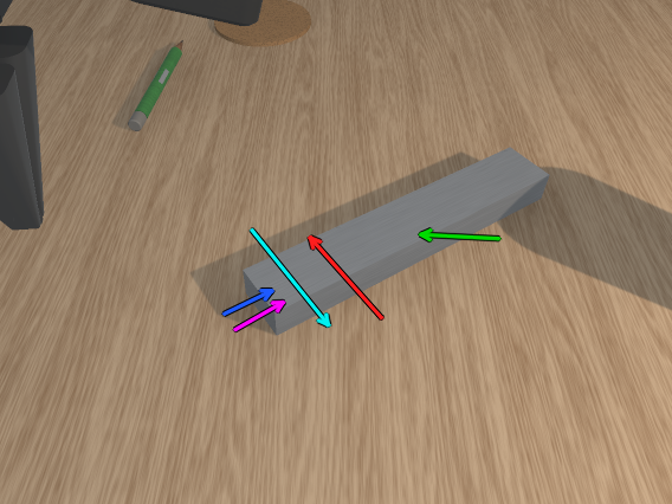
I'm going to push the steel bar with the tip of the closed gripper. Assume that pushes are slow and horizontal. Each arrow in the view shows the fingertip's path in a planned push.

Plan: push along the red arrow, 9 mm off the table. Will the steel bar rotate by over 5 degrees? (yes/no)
yes
